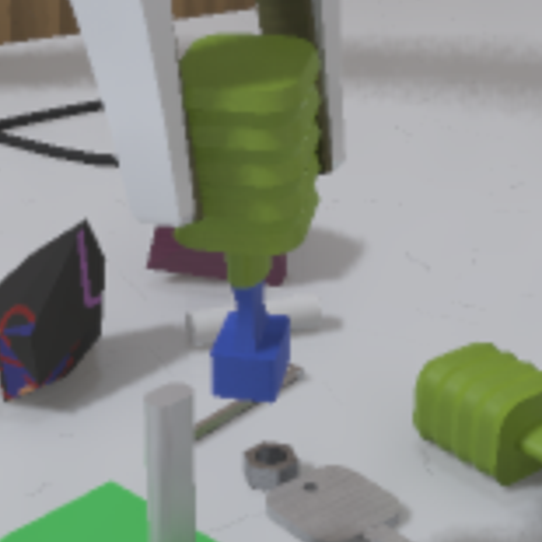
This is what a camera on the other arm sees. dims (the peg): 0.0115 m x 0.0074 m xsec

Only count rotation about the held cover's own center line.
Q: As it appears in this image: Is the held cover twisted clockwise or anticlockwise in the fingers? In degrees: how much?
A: Anticlockwise, 31.4°
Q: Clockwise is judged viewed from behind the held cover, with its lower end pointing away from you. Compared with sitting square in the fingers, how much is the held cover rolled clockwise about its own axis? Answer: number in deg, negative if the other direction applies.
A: -31.4
